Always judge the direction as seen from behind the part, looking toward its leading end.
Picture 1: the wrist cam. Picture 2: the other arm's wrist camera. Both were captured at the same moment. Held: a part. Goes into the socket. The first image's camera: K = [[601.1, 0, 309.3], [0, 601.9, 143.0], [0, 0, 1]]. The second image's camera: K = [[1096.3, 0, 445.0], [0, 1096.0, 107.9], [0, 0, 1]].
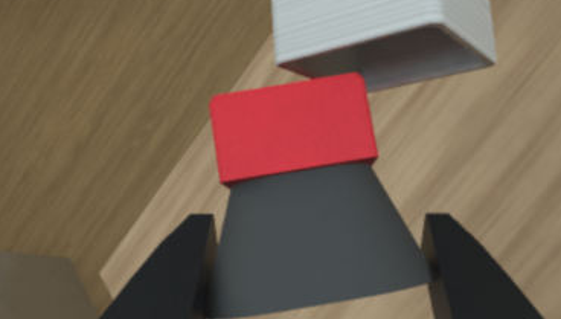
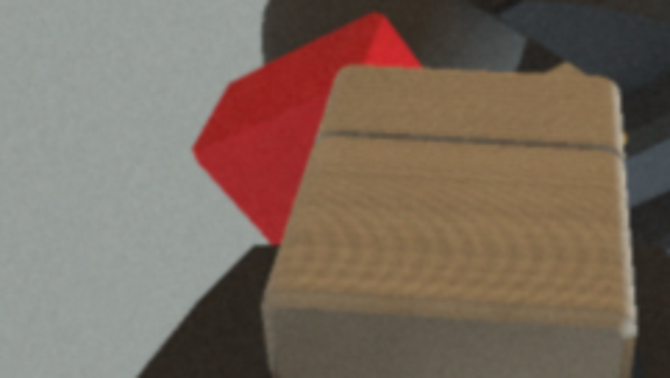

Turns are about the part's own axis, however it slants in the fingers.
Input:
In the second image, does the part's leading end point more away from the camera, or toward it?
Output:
toward
